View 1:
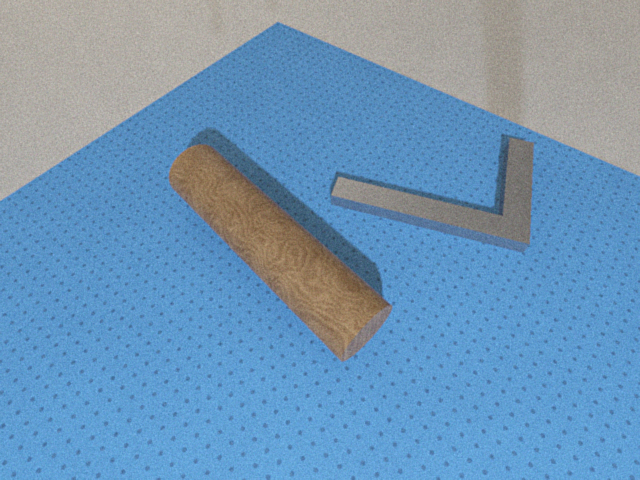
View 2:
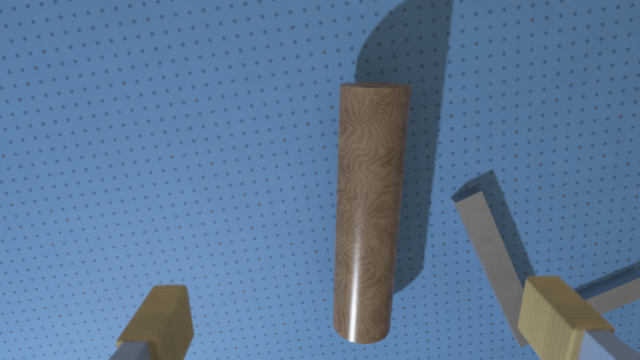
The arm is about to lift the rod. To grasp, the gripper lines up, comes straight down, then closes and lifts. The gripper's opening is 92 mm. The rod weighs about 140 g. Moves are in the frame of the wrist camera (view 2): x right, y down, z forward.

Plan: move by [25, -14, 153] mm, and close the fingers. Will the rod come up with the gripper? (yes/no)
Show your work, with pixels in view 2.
Open fingertips: [303, 213] and [439, 209]
Their height above the table: 14 mm
Way in: clear.
The fingers overlap it by 28 mm from their tips.
Width at the pads: 42 mm
Once gripped, the pads press on it head-on.
Weight: about 140 g
Center of mass: [367, 216], 1 mm horizontally from the middle of where it's gripped
The pads can hold that.
Answer: yes

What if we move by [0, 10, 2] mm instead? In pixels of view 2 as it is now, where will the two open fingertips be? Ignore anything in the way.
[193, 342] and [515, 335]

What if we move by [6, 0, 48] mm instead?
[245, 270] and [473, 264]
